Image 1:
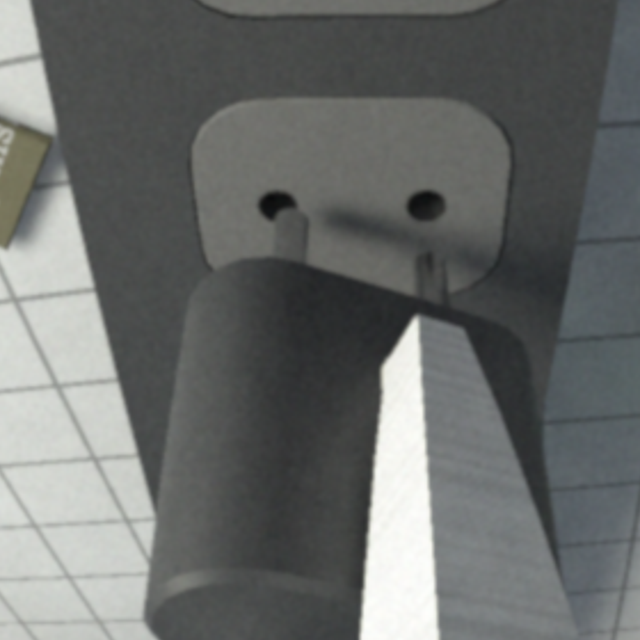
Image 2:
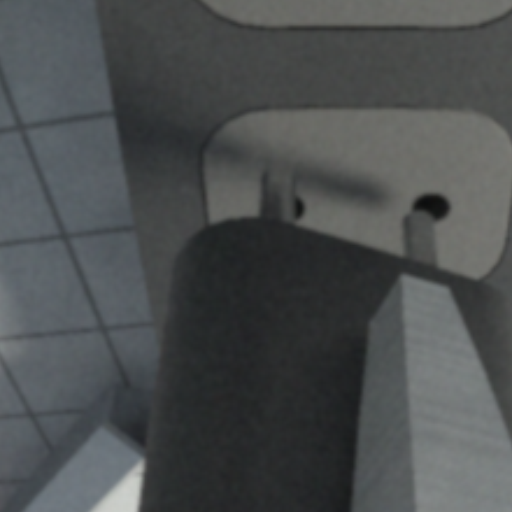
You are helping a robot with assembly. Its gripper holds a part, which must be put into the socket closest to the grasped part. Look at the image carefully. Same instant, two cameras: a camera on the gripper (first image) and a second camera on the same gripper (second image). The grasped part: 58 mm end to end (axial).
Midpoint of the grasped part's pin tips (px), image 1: (361, 240)
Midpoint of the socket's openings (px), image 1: (352, 205)
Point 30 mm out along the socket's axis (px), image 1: (351, 378)
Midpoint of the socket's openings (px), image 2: (358, 207)
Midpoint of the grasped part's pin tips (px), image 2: (349, 200)
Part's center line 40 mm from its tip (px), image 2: (352, 459)
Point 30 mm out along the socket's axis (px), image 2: (362, 384)
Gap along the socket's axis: 2.7 mm
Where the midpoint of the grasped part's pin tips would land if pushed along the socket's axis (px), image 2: (349, 186)
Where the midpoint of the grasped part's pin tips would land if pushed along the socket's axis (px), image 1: (361, 227)
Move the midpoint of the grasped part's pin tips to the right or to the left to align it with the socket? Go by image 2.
Right
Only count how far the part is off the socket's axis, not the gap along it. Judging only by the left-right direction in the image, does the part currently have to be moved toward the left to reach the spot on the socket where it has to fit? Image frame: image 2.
No
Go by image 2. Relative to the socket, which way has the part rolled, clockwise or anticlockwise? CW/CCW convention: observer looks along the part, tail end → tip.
Clockwise
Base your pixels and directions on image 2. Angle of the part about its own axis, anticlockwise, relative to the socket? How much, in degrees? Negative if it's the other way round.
-22
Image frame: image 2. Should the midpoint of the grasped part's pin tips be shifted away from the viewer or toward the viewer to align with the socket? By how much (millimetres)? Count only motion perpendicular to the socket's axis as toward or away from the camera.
Away, 3.6 mm
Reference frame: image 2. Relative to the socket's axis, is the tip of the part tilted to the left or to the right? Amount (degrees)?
0°
